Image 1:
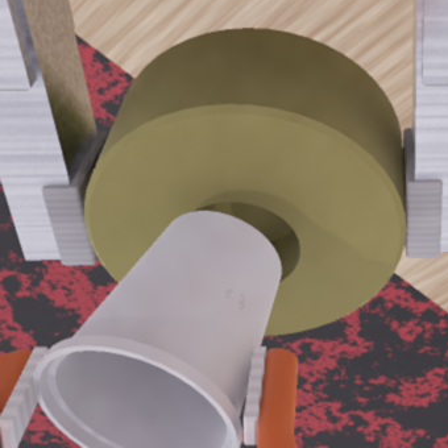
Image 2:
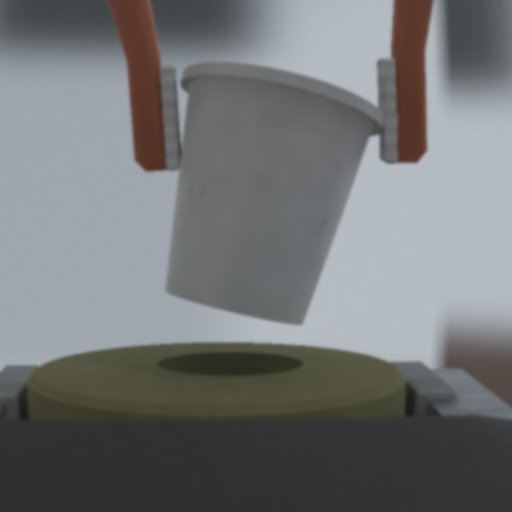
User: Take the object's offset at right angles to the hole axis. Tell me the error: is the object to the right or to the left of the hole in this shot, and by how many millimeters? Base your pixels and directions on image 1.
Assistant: To the left, 2.4 millimeters

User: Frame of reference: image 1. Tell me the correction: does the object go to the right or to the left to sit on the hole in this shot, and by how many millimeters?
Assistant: To the right, 2.4 millimeters

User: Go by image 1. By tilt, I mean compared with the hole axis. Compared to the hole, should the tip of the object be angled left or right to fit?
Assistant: Left.

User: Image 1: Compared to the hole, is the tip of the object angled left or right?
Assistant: Right.

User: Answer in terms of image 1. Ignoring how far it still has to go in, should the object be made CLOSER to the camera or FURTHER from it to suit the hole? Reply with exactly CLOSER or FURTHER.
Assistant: FURTHER

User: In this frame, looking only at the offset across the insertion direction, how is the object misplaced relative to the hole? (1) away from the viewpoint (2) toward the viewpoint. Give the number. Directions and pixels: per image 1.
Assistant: 2

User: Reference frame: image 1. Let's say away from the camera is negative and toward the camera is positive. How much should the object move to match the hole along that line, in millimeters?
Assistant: -8.0 mm
